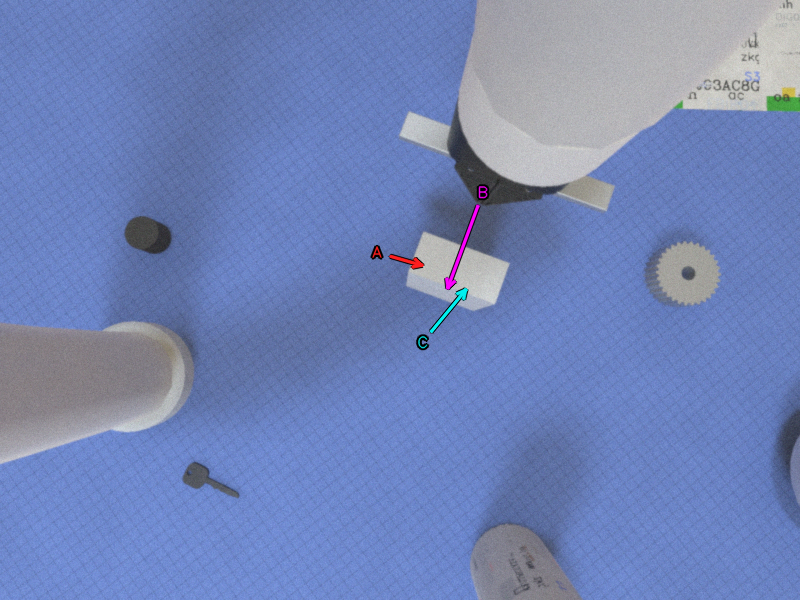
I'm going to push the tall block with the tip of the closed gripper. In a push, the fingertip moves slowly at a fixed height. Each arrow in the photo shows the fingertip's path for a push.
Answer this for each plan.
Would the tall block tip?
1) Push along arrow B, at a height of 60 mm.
Yes.
